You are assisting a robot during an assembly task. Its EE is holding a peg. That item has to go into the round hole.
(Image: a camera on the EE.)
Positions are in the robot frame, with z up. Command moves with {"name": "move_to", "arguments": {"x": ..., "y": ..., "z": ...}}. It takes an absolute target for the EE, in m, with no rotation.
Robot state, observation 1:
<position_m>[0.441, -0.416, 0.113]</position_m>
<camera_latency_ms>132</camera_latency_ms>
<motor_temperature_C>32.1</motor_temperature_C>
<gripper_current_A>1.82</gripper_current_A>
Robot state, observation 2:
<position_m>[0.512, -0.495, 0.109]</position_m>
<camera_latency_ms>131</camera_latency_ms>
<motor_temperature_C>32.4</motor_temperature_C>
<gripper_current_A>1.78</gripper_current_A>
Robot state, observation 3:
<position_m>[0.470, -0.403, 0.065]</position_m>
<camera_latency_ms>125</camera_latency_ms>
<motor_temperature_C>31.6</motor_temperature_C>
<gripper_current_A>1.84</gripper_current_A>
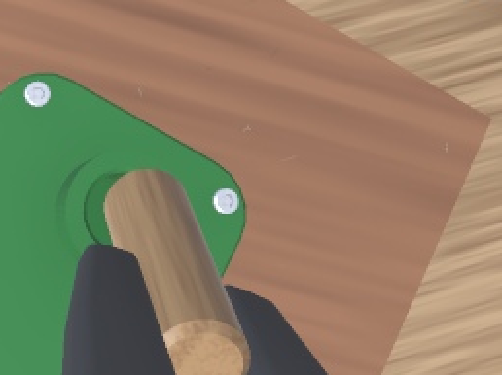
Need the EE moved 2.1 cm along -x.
{"name": "move_to", "arguments": {"x": 0.449, "y": -0.403, "z": 0.065}}

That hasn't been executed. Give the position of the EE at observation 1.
[0.441, -0.416, 0.113]

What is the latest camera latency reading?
125 ms
